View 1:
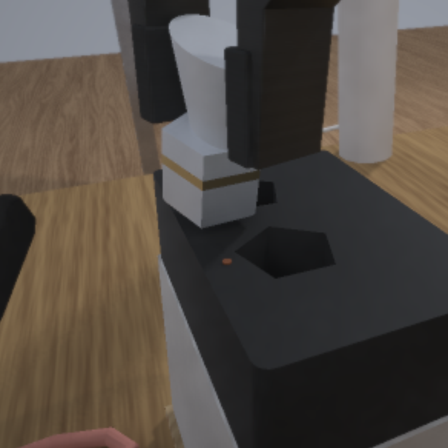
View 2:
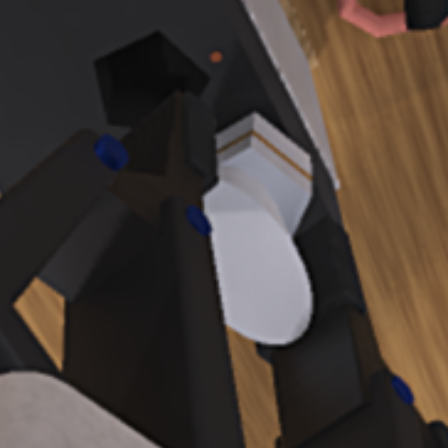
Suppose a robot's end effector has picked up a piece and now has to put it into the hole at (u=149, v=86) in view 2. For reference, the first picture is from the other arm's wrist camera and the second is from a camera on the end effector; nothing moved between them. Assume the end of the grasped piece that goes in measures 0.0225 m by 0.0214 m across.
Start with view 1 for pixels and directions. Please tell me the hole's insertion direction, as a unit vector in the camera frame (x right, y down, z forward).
[-0.05, 0.91, 0.41]
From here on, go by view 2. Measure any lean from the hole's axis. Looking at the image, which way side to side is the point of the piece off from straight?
Right
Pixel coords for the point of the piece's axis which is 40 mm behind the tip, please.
(239, 261)
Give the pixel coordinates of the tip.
(251, 167)
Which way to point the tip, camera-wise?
Toward the camera.
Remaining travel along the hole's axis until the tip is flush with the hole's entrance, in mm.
3.9 mm
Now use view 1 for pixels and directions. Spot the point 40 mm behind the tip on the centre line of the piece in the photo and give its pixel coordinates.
(220, 43)
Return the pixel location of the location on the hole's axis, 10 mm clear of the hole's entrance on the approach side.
(289, 209)
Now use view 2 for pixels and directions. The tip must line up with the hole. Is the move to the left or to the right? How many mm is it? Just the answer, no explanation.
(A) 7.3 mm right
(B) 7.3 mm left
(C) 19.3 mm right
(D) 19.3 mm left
D
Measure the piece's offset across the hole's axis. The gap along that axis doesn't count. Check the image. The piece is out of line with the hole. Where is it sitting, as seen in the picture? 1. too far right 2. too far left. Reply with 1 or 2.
1
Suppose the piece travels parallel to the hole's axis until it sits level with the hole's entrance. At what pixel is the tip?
(250, 156)
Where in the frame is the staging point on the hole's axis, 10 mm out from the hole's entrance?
(148, 112)
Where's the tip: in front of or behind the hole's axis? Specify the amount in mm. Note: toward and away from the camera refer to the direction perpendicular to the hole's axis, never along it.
behind, 16.6 mm
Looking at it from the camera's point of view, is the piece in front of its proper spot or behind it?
behind
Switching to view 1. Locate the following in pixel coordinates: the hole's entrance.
(288, 249)
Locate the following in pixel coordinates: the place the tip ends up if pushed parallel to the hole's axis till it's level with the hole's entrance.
(213, 214)
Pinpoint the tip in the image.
(212, 200)
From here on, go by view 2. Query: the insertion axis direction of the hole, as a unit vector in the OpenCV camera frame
[0.00, -0.53, 0.85]
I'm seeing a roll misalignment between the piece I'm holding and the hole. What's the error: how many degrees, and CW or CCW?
7° CCW
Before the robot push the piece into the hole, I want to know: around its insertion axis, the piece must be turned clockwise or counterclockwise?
Clockwise
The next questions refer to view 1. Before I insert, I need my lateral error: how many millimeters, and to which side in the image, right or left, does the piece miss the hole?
17.6 mm, left
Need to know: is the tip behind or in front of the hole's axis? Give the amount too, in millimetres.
behind, 18.4 mm
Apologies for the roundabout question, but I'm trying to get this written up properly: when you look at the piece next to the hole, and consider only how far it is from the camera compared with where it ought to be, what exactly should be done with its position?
Move it closer to the camera
